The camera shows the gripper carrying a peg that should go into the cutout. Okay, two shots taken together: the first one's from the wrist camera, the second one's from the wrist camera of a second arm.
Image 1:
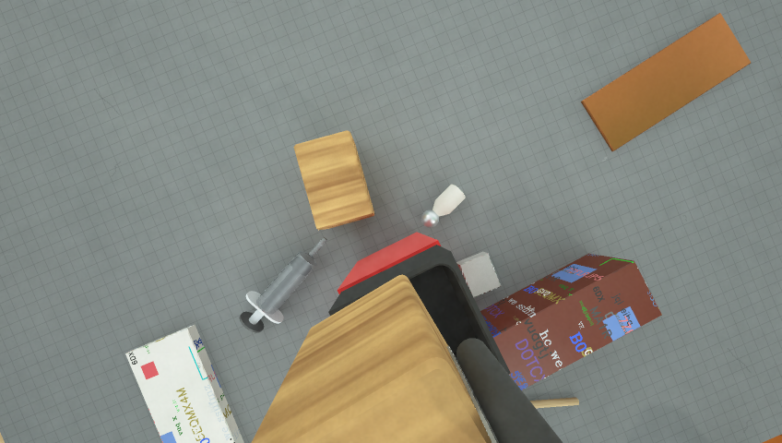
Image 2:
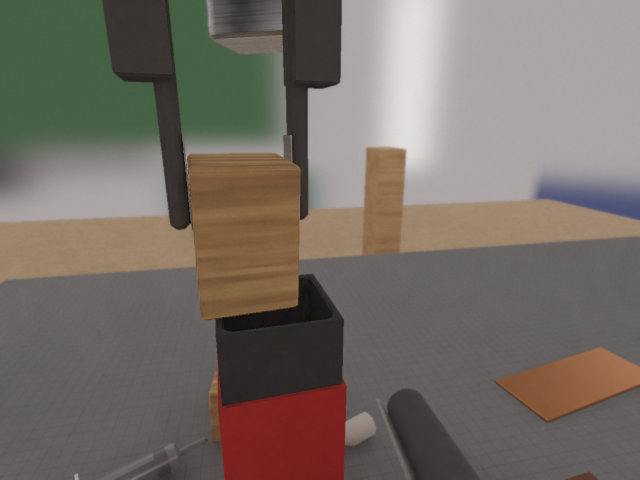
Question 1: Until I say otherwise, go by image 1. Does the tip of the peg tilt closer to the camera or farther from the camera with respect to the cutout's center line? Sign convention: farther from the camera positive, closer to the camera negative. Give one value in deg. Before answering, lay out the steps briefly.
Tip at (384, 346)
30 mm back along its center line: (388, 403)
If it were straight, that would be at (383, 397)
The difference has a component of 6.4 px farther from the camera
At about 4.02 px/mm, that's 6.4 / 4.02 = 1.6 mm
Its rear end leans asin(1.6 / 30) = 3° that way, so its tip points closer to the camera
Answer: -3

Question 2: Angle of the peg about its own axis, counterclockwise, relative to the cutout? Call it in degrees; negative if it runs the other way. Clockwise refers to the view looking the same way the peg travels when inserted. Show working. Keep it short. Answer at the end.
Across its tip, its midline runs from (339, 373) to (428, 319)
Matched to the cutout, that would run from (337, 370) to (430, 323)
So it's rolled about 4° counterclockwise
Answer: 4

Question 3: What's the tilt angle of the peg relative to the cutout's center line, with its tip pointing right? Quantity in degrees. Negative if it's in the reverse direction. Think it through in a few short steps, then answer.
Tip at (384, 346)
30 mm back along its center line: (388, 403)
If it were straight, that would be at (383, 397)
The difference has a component of 4.5 px right
At about 4.04 px/mm, that's 4.5 / 4.04 = 1.1 mm
Its rear end leans asin(1.1 / 30) = 2° that way, so its tip points left
Answer: -2
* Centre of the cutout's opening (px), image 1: (419, 342)
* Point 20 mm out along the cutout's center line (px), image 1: (427, 371)
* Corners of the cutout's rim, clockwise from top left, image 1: (337, 315), (447, 260), (501, 370), (392, 424)
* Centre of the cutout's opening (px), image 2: (273, 299)
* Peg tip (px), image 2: (244, 292)
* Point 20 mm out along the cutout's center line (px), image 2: (271, 256)
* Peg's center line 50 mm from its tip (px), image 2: (240, 180)
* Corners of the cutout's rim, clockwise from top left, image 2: (220, 284), (309, 275), (335, 316), (222, 332)
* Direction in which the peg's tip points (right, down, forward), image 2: [-0.04, 0.94, 0.34]
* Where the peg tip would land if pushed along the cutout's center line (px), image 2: (245, 297)
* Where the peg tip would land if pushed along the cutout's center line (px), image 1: (384, 344)

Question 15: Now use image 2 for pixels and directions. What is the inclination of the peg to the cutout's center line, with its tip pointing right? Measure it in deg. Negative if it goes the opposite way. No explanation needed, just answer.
-1

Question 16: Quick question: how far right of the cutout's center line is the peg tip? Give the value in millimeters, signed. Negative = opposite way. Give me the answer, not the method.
-12.0
